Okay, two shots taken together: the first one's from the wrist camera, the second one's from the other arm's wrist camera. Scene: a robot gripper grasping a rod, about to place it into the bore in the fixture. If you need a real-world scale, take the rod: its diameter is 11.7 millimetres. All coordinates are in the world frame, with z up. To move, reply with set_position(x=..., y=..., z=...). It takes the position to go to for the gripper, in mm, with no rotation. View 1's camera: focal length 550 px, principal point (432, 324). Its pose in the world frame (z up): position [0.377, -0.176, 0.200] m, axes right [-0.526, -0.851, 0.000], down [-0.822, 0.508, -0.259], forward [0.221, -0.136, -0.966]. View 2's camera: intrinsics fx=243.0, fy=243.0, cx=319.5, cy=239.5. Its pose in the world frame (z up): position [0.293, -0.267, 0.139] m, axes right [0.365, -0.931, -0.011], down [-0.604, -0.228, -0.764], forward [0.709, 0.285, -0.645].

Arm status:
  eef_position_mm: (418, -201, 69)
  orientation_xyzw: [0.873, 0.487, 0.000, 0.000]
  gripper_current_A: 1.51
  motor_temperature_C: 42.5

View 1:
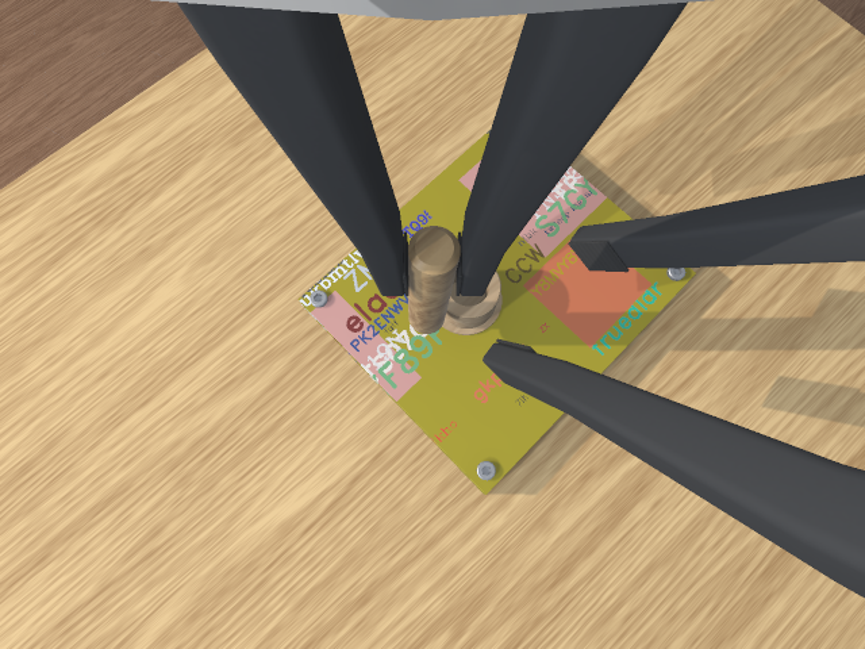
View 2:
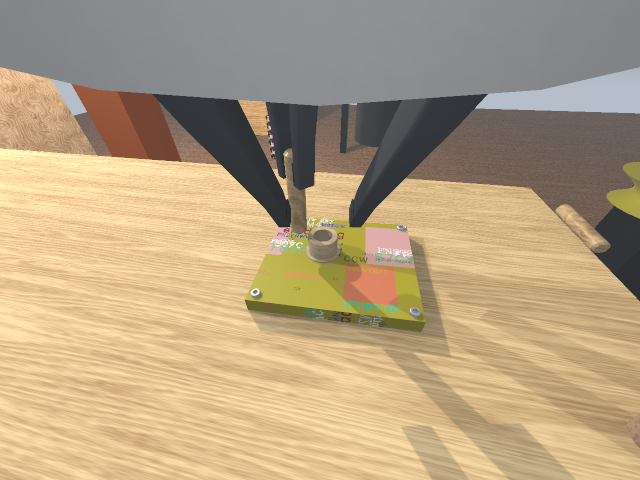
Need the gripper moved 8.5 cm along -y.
set_position(x=418, y=-286, z=69)
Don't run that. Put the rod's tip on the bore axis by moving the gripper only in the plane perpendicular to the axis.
set_position(x=420, y=-219, z=69)
